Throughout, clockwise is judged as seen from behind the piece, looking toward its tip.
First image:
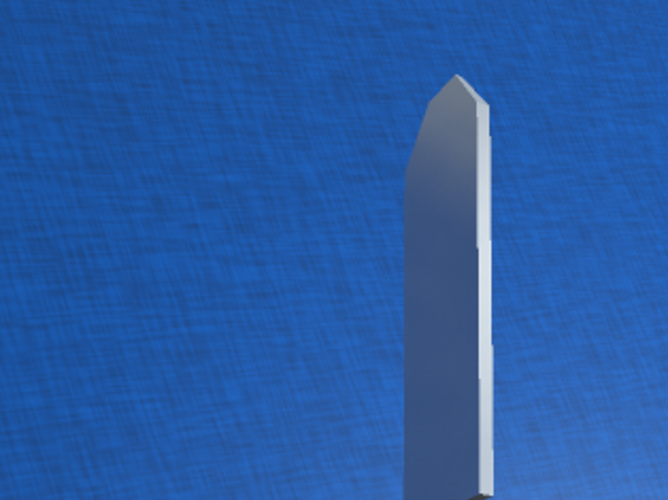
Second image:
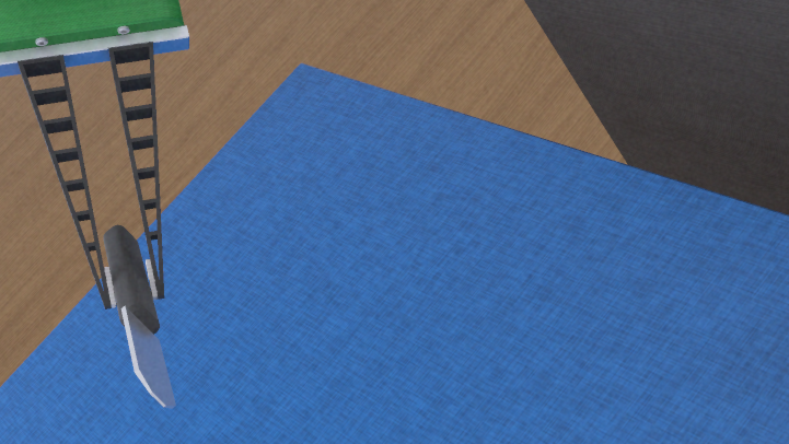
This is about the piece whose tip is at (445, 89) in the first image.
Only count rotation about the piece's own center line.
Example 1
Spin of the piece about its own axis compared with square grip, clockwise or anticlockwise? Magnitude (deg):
clockwise, 31 degrees
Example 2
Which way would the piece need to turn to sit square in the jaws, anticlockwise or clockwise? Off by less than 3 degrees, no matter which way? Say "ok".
anticlockwise
